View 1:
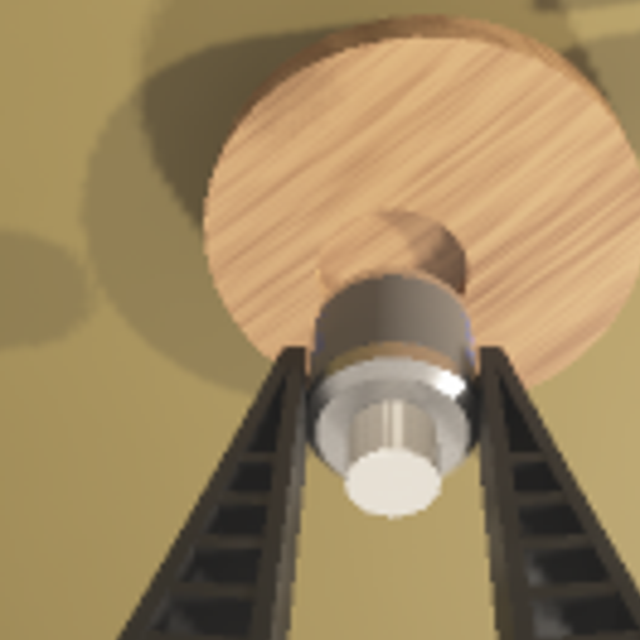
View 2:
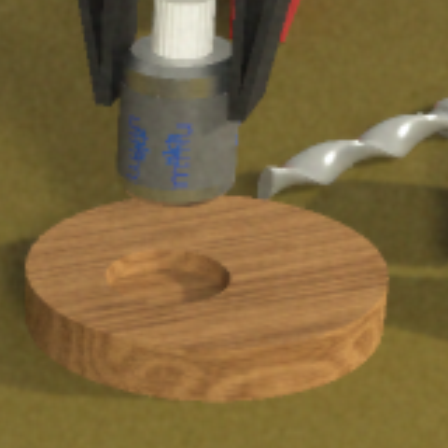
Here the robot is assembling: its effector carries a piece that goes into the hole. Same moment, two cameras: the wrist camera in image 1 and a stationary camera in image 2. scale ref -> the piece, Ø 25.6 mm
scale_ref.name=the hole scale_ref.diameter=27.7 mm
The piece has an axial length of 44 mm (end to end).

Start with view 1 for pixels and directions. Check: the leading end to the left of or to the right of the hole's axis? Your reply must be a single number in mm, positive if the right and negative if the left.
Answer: 0

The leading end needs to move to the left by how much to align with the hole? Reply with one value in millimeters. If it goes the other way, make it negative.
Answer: 0

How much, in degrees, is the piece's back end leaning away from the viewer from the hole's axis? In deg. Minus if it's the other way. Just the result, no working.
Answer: 0

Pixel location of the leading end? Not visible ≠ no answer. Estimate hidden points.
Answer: (392, 325)

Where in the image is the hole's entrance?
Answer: (392, 274)

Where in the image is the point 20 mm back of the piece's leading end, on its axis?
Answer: (392, 390)

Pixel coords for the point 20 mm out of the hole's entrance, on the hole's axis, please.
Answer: (392, 330)

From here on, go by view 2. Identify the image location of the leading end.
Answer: (174, 187)

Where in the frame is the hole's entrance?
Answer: (167, 276)

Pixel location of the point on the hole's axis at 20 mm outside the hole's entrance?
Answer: (171, 194)

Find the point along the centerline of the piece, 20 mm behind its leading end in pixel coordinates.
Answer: (179, 101)

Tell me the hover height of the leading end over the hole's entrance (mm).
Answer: 21

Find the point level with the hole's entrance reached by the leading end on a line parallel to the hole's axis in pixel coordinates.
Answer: (170, 273)

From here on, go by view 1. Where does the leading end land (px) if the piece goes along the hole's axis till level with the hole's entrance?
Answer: (392, 266)
